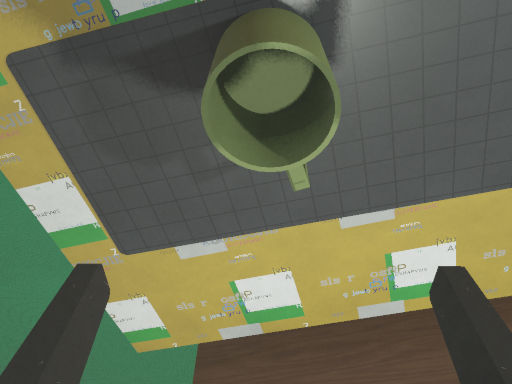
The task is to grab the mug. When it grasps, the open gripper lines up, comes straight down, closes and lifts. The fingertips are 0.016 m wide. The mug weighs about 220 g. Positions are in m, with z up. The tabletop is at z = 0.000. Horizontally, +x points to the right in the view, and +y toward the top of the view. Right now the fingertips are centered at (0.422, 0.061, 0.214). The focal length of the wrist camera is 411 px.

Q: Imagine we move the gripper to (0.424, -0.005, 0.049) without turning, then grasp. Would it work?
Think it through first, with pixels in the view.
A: Open fingertips: (196, 172) and (340, 172)
Their height above the table: 0.049 m
Way in: clear.
The fingers overlap it by 0.023 m from their tips.
Width at the pads: 0.012 m
Once gripped, the pads press on it head-on.
Weight: about 220 g
Center of mass: (272, 90), 0.059 m horizontally from the middle of where it's gripped
The pads can hold that.
Answer: Yes

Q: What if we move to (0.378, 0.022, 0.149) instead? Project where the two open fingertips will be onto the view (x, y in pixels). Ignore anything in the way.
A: (78, 232) and (286, 234)

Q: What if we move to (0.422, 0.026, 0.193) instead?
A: (139, 296) and (395, 298)
